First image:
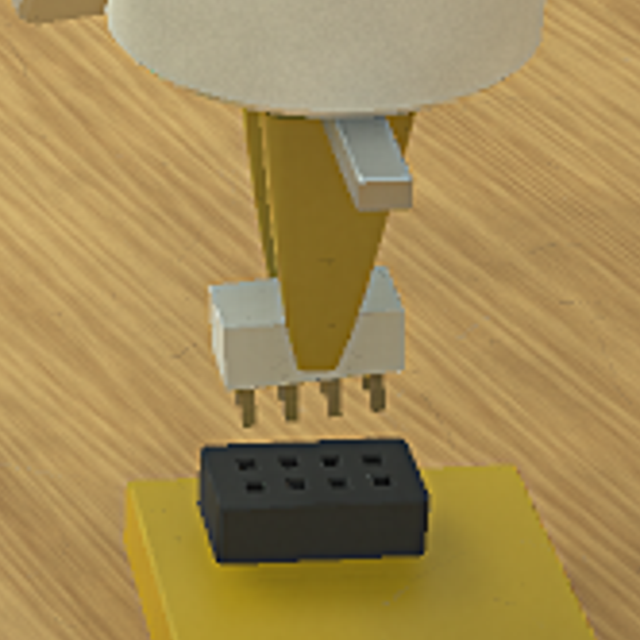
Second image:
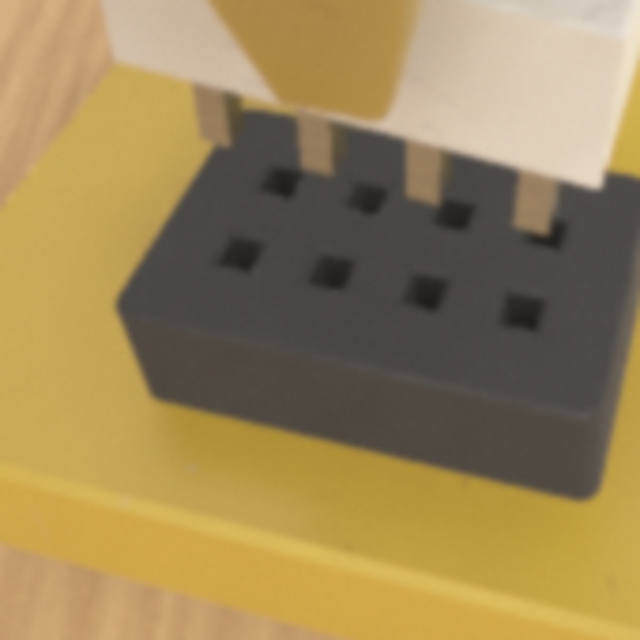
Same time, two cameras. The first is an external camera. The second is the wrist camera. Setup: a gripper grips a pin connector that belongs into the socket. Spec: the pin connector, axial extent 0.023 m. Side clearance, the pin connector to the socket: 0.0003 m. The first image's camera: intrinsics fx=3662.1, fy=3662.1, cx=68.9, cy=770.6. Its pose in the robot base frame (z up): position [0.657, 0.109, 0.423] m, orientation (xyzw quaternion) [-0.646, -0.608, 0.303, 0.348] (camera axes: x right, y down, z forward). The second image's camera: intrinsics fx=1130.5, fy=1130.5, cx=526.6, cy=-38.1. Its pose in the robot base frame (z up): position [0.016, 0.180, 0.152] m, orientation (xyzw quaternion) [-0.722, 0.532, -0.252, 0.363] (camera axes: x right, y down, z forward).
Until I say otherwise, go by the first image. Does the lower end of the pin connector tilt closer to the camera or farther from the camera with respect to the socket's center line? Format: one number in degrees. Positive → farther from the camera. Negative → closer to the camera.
+1

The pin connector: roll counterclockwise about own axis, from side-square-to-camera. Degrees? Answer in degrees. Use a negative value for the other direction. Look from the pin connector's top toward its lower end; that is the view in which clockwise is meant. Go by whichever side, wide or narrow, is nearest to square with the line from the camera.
+9

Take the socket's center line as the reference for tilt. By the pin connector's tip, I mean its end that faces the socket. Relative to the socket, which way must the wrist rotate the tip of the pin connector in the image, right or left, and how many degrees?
Left, 6 degrees

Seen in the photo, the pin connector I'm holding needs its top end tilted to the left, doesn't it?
No
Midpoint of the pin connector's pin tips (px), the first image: (309, 405)
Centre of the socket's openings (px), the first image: (314, 471)
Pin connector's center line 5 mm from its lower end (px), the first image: (308, 381)
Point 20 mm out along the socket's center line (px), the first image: (322, 377)
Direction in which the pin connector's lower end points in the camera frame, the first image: [0.07, 0.81, 0.58]
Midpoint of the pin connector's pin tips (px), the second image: (395, 134)
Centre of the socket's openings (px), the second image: (393, 239)
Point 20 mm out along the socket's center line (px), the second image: (368, 62)
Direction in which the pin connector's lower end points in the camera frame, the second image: [-0.07, 0.77, 0.63]
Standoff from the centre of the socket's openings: 14 mm
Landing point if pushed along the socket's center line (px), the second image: (410, 251)
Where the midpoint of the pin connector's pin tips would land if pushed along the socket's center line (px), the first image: (304, 469)

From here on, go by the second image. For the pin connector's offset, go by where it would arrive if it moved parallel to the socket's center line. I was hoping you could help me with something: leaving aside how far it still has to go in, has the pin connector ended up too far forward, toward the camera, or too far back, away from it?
forward

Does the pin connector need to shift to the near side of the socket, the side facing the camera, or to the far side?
far
